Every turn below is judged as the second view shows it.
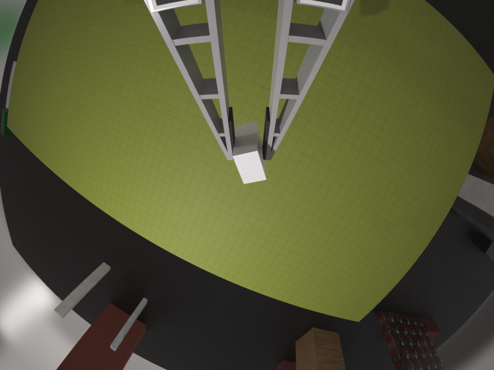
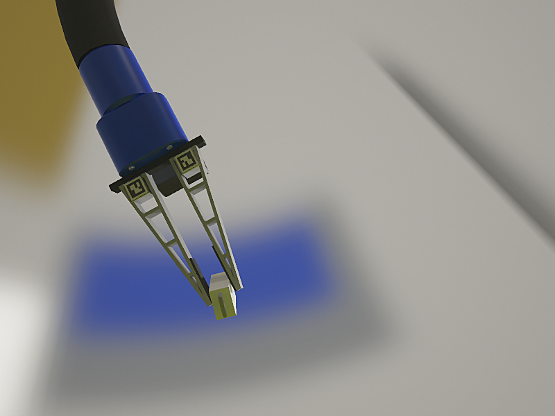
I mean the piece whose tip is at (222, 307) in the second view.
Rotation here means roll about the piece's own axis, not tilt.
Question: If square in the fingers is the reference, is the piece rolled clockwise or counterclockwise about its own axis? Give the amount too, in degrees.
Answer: Clockwise, 15.4°
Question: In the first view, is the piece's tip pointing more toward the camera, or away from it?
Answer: Away
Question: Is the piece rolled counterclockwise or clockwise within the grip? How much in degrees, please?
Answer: Clockwise, 15.4°
